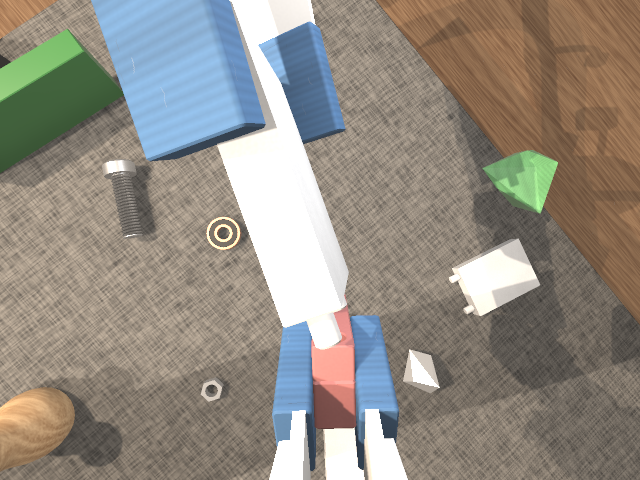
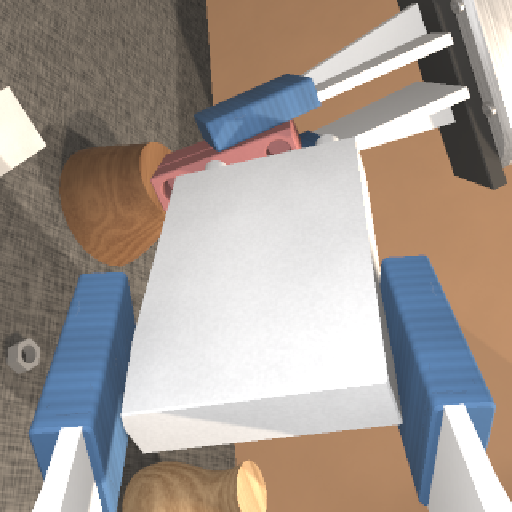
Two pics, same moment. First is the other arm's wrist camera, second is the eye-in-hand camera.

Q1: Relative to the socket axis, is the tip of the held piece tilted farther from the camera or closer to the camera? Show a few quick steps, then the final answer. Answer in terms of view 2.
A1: If it were straight, the held piece would be seen about 18° from end-on
It's seen about 37° from end-on
Its back end leans 37 - 18 = 19° farther from the camera, so its tip points closer to the camera
Final answer: Closer
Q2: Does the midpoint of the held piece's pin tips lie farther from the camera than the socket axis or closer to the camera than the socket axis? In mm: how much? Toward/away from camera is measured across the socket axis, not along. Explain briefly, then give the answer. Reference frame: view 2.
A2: View 2: tip at (271, 155), socket at (225, 171)
View 1: tip at (334, 324), socket at (331, 314)
Let g be the gap along the axis, d the offset away from view 2's camera, and s the offset to the right in view 2
s ≈ 11.7 mm
In view 2 it looks -7.6 mm out along the axis: 0.34 g + 0.94 d - 0.1 s = -7.6
In view 1 it looks -2.5 mm out along the axis: 0.93 g + 0.19 d - 0.32 s = -2.5
Solving: g = 3.0 mm, d = -7.9 mm
Final answer: Closer, 7.9 mm
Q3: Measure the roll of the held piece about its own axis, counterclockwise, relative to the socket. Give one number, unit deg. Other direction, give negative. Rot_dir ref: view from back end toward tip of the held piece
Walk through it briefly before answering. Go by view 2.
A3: Across its tip, its midline runs from (206, 170) to (339, 140)
Matched to the socket, that would run from (208, 174) to (337, 136)
So it's rolled about 4° clockwise
Final answer: -4
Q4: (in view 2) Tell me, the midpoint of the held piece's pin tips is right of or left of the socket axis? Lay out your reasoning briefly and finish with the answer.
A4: Tip at (271, 155), socket at (225, 171)
Gap along the axis ≈ 2.8 mm
Pushed straight in, it lands at (271, 152)
Its miss has a component of 41.5 px right
Scale that way ≈ 3.56 px/mm
Offset = 41.5 / 3.56 = 11.7 mm
Final answer: Right
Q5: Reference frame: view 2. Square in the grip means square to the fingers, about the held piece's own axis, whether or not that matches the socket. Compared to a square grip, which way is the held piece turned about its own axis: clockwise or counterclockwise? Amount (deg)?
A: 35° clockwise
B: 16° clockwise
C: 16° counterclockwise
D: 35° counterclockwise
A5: C
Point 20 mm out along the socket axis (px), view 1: (329, 251)
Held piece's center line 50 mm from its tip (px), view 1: (271, 149)
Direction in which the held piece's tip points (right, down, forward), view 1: [0.34, 0.94, 0.02]
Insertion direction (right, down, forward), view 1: [0.04, 0.98, 0.17]
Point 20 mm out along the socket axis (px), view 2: (218, 197)
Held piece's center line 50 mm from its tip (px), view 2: (262, 302)
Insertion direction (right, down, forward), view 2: [0.05, -0.25, 0.97]
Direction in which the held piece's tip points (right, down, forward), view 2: [0.06, -0.56, 0.82]
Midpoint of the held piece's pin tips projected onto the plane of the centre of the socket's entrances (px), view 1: (334, 333)
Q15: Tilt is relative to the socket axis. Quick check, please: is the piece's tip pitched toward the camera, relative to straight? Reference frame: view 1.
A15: Yes
